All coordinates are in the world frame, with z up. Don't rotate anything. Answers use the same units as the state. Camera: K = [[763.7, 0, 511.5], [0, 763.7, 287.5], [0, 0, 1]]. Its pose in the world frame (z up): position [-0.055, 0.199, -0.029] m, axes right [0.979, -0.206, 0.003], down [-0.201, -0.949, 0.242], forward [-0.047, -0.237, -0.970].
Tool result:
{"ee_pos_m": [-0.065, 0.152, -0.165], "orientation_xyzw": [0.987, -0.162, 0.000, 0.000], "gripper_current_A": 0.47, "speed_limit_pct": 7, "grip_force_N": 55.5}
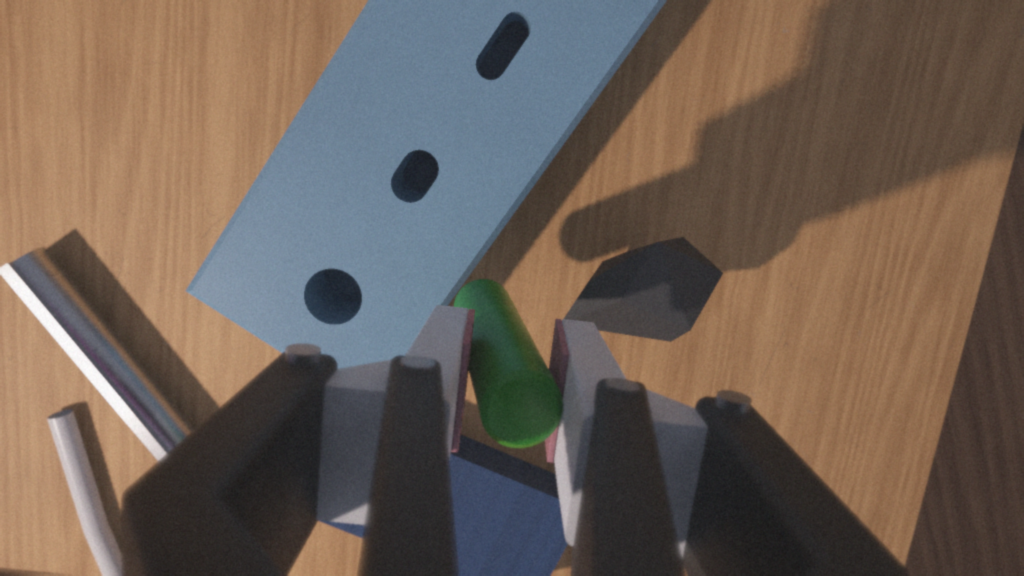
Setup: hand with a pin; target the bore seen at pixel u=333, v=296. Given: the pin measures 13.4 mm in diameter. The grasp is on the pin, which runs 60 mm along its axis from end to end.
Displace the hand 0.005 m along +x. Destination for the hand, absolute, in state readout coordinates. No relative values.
[-0.060, 0.152, -0.165]
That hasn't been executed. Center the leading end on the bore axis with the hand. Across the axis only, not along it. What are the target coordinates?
[-0.099, 0.161, -0.165]
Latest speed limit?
7%
